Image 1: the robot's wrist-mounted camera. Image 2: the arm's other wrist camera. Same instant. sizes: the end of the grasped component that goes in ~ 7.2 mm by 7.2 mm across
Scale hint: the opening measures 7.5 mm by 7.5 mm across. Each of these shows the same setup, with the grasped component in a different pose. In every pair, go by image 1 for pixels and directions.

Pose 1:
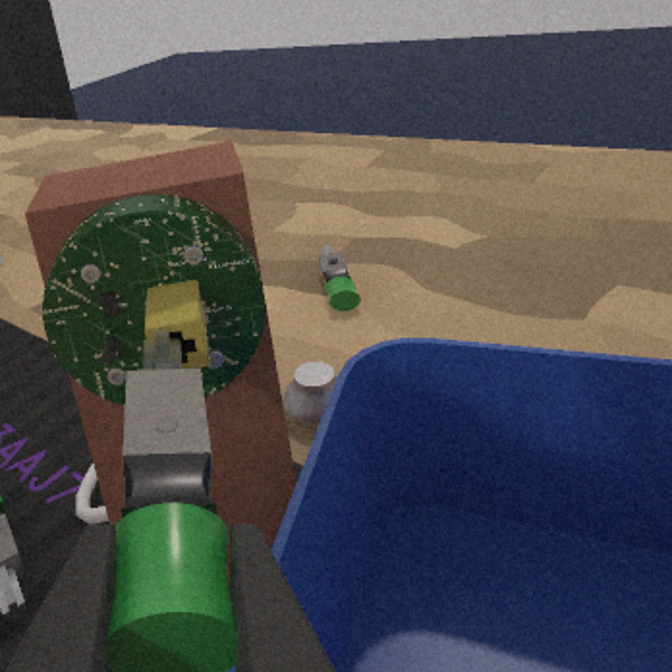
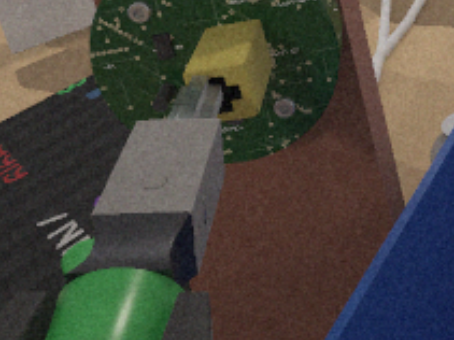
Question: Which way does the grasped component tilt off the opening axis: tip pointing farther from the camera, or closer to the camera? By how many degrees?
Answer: 1° closer

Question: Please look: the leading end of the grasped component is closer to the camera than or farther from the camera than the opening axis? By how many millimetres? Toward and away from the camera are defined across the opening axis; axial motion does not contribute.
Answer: 1.1 mm closer

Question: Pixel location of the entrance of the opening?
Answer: [177, 347]

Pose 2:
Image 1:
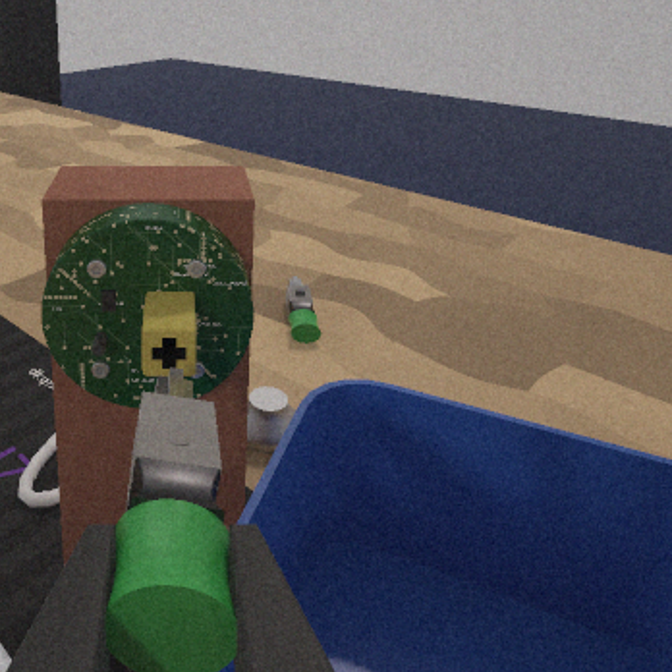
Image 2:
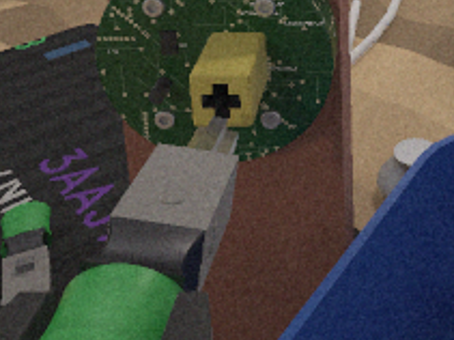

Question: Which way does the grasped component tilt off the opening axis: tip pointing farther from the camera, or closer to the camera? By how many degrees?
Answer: 9° farther

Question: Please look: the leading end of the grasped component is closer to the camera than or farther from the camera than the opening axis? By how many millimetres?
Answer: 2.3 mm farther

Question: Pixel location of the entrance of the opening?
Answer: [169, 353]

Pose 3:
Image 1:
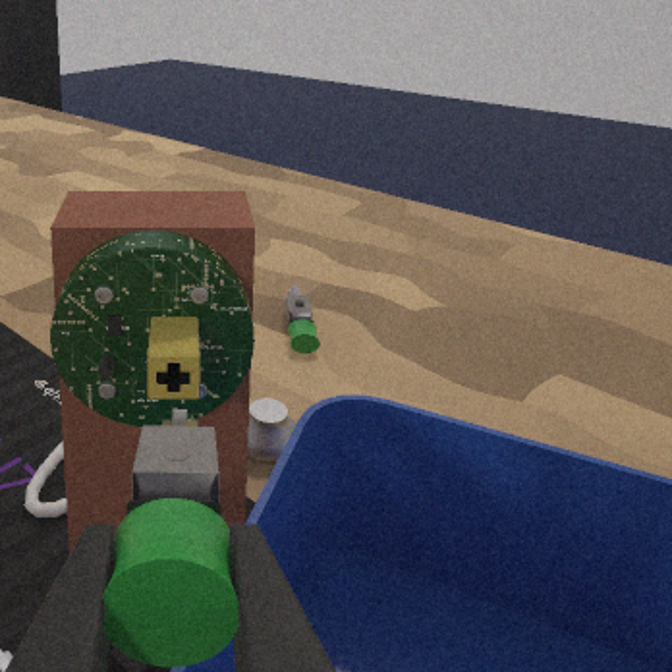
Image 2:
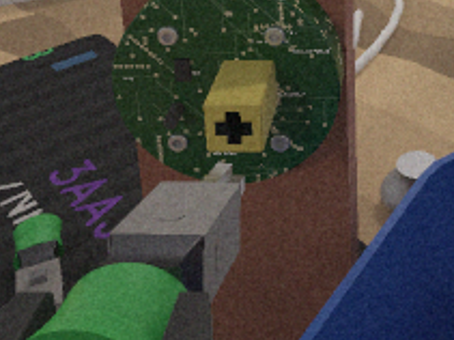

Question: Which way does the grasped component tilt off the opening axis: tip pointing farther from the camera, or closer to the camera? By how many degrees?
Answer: 20° farther

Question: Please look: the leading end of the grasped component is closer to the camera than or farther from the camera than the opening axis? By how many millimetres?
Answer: 1.7 mm farther

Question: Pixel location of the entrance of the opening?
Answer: [173, 377]

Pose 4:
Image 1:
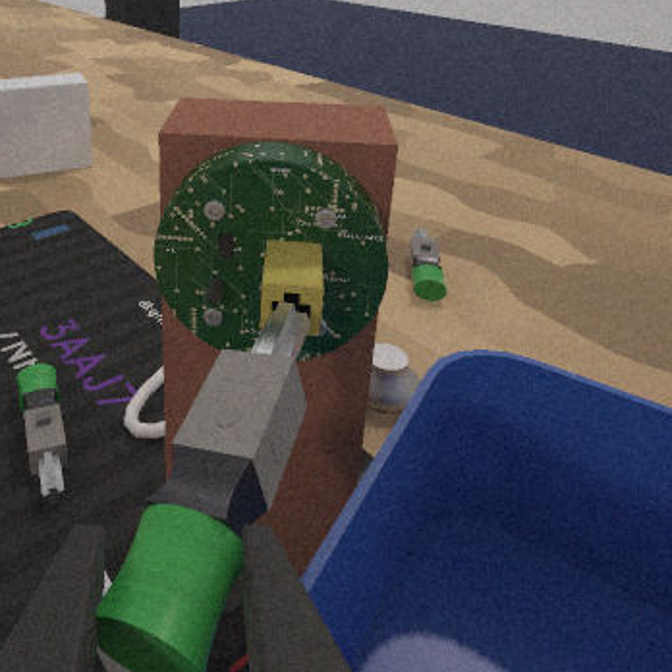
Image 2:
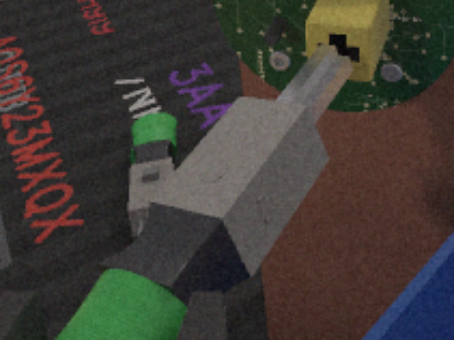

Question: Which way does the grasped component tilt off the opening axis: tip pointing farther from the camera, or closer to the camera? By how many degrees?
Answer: 8° closer

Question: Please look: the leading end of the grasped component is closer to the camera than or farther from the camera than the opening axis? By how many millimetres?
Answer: 0.1 mm closer

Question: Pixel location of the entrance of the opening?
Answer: [291, 309]

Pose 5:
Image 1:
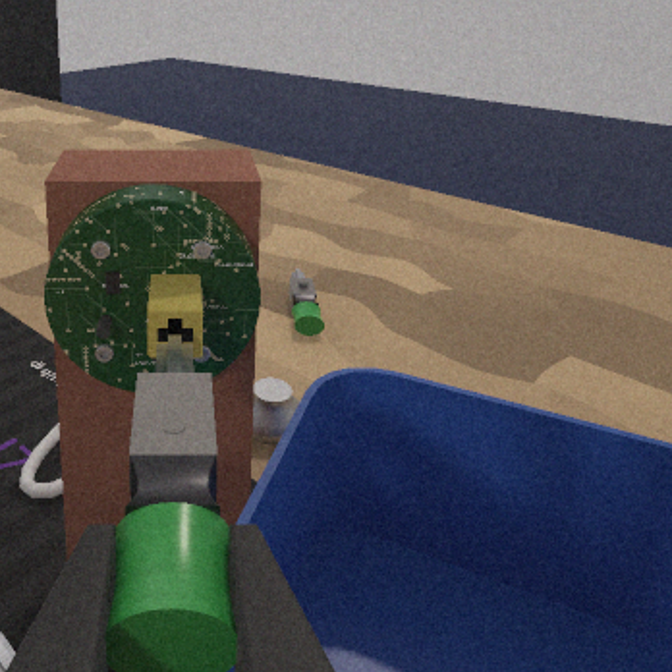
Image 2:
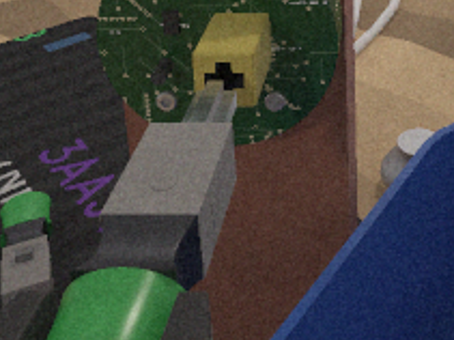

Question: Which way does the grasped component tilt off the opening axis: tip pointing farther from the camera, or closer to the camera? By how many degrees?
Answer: 0°

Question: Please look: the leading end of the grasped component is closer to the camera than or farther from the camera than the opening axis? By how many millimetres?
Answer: 0.0 mm

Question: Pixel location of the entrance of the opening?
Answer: [175, 334]

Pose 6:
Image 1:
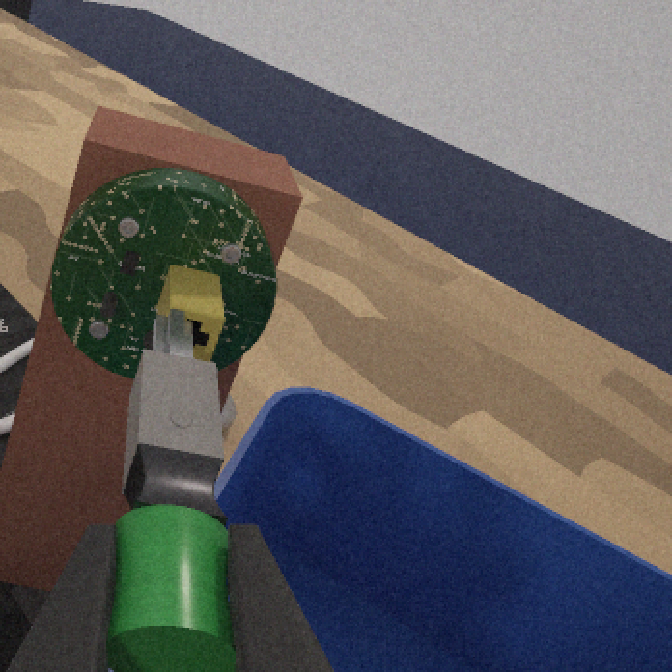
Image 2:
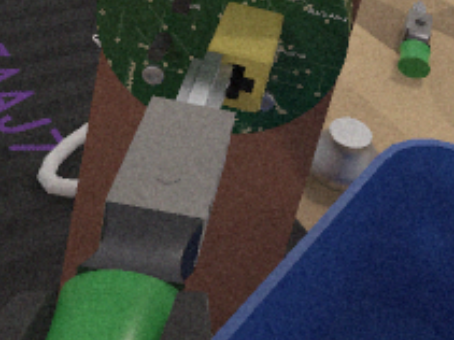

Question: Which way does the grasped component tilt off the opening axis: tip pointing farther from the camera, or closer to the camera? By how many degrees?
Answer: 4° closer

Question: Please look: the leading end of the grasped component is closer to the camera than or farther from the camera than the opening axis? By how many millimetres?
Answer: 3.3 mm closer

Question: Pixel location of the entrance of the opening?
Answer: [190, 335]
